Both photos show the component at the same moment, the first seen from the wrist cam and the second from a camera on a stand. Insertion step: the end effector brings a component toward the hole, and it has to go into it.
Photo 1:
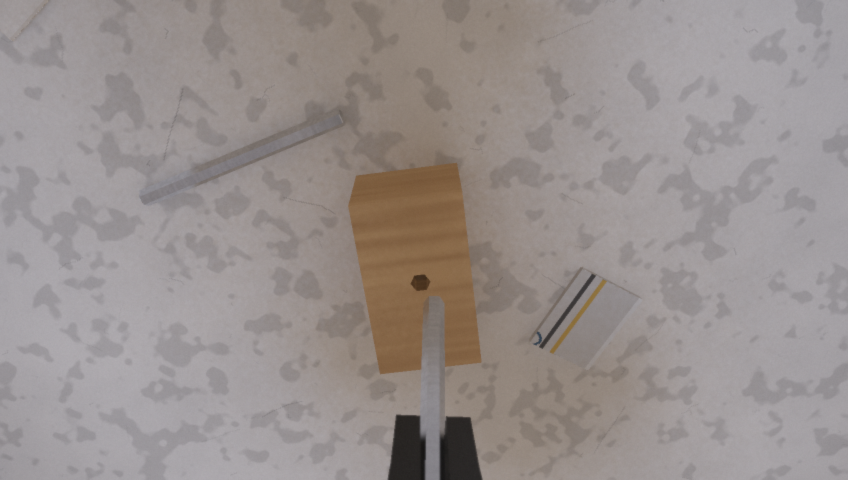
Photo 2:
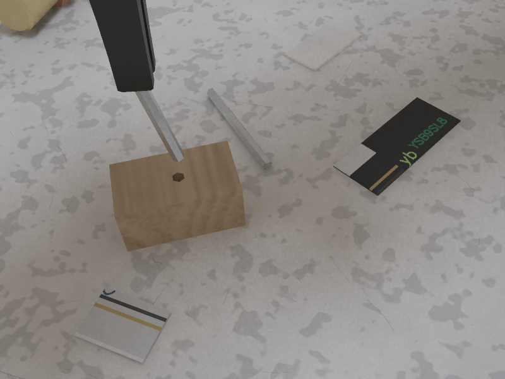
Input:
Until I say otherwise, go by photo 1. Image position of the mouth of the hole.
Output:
(420, 282)
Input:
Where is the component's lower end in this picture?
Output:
(433, 301)
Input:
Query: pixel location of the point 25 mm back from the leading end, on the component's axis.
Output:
(433, 374)
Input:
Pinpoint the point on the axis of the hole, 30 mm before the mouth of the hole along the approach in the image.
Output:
(421, 340)
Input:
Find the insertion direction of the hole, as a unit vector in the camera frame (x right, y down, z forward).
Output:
[-0.01, -0.41, 0.91]
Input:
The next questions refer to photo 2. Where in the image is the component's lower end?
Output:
(179, 157)
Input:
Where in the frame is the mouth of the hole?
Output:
(178, 177)
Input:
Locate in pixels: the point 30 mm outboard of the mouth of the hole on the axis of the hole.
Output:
(167, 127)
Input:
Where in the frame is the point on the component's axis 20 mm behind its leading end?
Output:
(160, 123)
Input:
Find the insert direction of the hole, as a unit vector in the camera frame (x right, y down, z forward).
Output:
[0.05, 0.65, 0.76]
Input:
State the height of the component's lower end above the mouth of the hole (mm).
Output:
16
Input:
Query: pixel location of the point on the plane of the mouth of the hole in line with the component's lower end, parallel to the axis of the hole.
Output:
(184, 182)
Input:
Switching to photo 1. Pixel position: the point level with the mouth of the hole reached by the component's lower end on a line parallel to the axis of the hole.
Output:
(432, 274)
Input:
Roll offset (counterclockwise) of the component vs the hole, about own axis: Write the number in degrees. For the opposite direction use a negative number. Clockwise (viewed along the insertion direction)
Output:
-10
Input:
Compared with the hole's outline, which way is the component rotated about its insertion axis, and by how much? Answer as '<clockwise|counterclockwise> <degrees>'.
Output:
clockwise 10
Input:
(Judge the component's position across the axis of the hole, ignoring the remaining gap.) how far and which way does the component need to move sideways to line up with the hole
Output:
3 mm left
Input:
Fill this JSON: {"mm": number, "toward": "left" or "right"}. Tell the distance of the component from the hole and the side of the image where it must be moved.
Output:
{"mm": 3, "toward": "left"}
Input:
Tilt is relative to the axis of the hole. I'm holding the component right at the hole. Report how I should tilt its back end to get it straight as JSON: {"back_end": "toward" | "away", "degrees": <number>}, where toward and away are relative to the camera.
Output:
{"back_end": "toward", "degrees": 13}
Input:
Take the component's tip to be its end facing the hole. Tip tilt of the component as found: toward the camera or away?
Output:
As found, the tip is tilted 13° toward the camera.
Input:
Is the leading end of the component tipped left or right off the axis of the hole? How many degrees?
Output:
2 deg right
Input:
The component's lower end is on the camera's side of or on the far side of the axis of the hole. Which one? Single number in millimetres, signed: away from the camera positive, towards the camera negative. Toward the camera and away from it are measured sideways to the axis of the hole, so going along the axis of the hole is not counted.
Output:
-2
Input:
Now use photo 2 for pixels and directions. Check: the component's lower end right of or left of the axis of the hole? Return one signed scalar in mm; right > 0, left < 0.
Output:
2
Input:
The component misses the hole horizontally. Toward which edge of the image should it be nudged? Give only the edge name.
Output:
left
